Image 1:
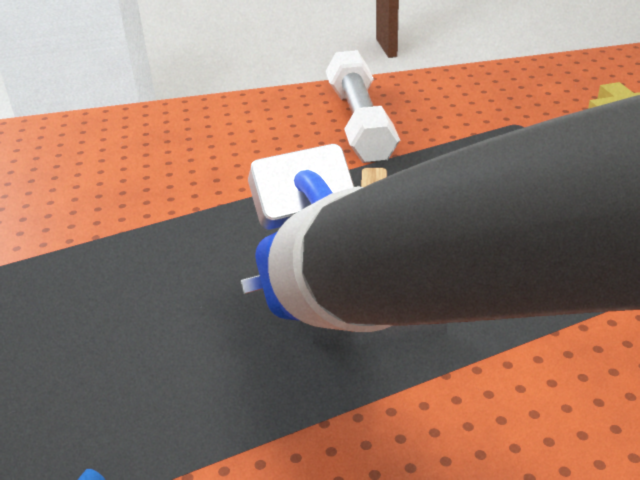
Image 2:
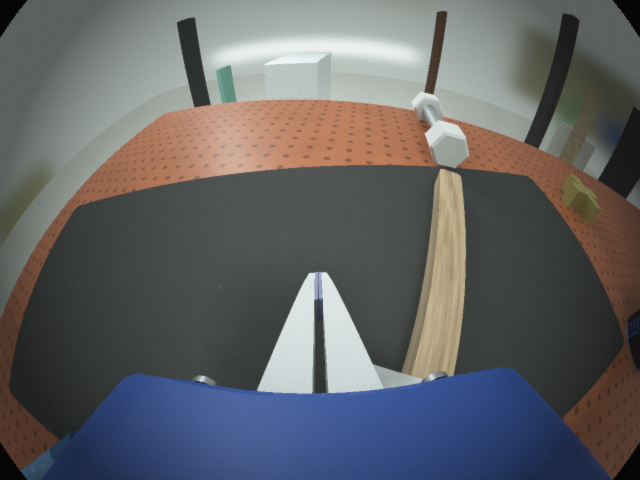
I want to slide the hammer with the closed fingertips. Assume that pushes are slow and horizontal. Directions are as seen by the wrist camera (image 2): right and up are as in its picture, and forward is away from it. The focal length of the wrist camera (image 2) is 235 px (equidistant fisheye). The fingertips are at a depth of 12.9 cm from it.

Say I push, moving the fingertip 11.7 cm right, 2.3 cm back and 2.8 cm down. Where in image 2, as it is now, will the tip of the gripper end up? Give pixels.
(509, 323)

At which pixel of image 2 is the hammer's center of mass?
(420, 384)

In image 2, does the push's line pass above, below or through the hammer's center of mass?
Above it

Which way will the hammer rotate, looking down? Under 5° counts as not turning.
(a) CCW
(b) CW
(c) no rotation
b
